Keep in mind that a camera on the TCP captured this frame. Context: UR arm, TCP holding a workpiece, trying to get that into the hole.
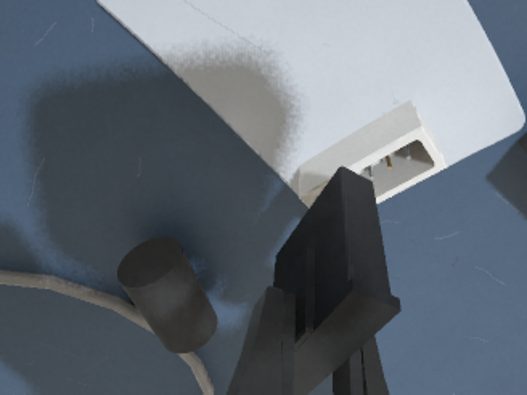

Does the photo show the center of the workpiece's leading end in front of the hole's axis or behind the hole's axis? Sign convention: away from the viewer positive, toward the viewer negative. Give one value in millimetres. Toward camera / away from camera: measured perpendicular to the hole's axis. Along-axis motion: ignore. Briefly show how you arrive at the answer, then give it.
Leading end at (321, 221), hole at (372, 182)
Gap along the axis ≈ 9.6 mm
Pushed straight in, it lands at (320, 191)
Its miss has a component of 4.6 px away from the viewer
Scale that way ≈ 4.21 px/mm
Offset = 4.6 / 4.21 = 1.1 mm
Answer: +1.1
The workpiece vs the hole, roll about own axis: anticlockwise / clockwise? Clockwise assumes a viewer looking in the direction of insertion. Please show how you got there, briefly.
Across its leading end, its midline runs from (304, 213) to (336, 228)
Matched to the hole, that would run from (309, 209) to (331, 232)
So it's rolled about 24° anticlockwise
Answer: anticlockwise
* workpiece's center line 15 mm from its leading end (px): (322, 280)
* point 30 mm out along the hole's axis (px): (391, 296)
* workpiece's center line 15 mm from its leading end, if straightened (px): (321, 280)
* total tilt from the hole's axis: 0°
